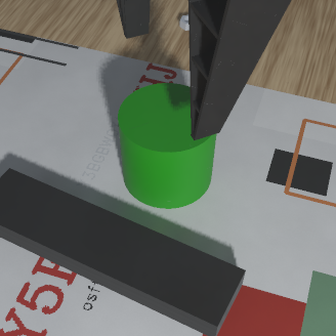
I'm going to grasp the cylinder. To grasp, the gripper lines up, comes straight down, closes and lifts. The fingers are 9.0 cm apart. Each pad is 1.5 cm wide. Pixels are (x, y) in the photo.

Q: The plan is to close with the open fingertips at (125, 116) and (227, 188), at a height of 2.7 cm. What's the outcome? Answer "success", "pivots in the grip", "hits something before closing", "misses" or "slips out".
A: success
